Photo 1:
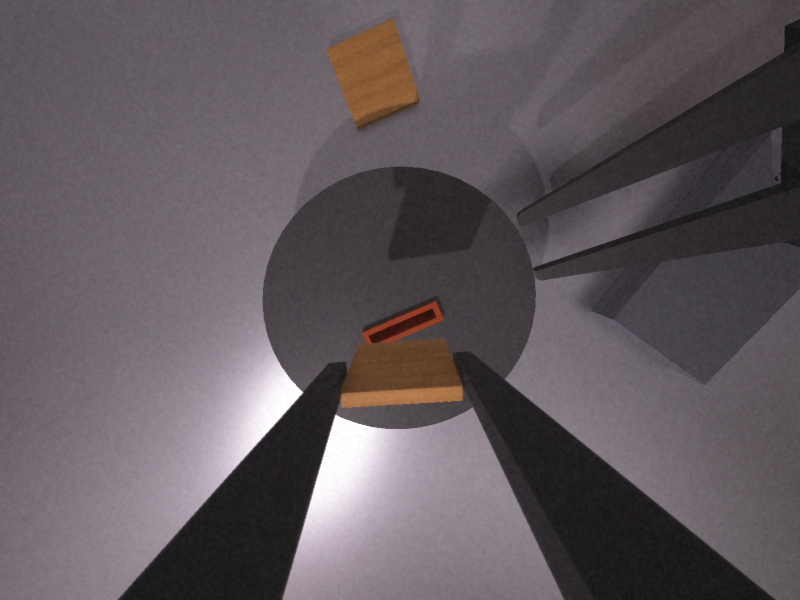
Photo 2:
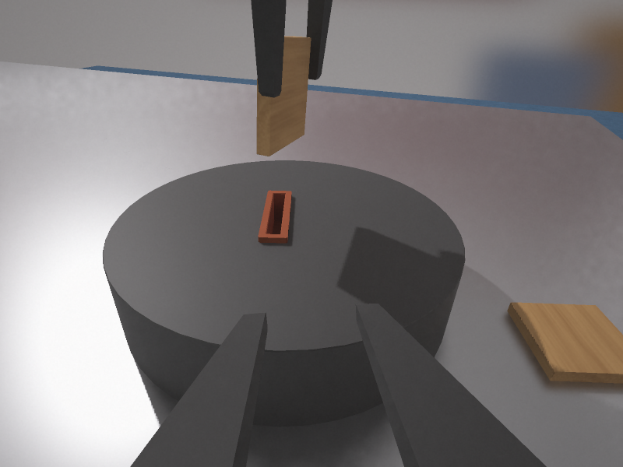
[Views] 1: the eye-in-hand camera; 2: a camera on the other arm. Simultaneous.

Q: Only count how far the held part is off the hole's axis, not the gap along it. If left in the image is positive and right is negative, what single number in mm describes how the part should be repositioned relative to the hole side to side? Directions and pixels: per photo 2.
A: +3.2 mm
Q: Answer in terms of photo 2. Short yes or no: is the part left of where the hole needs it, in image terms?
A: No
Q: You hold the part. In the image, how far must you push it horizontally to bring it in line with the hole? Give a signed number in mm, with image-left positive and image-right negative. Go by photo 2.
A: +3.2 mm
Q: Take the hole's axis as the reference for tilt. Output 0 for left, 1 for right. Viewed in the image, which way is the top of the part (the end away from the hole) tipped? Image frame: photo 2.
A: 1
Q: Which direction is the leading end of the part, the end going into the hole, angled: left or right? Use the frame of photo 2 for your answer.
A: left
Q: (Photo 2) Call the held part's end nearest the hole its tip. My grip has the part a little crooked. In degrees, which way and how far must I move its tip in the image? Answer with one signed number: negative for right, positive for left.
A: -3°
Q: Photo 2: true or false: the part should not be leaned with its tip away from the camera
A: false
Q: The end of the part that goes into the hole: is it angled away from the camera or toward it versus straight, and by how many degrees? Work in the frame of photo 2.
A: Toward the camera, 2°
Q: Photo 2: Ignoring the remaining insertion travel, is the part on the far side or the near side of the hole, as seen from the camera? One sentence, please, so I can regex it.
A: It is on the far side.
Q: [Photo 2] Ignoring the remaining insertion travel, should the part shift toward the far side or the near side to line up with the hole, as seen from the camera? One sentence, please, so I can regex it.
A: It should shift toward the near side.
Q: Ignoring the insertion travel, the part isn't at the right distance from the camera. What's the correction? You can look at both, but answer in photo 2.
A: Bring it closer to the camera.
